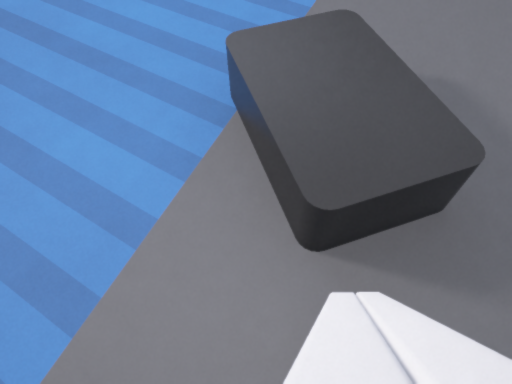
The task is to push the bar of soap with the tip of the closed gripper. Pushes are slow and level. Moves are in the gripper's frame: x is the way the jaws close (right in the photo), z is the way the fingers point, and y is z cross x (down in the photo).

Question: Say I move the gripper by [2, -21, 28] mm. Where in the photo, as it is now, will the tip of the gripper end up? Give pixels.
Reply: [341, 201]

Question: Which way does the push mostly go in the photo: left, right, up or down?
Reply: up

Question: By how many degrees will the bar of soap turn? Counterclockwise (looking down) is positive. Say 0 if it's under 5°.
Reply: 0
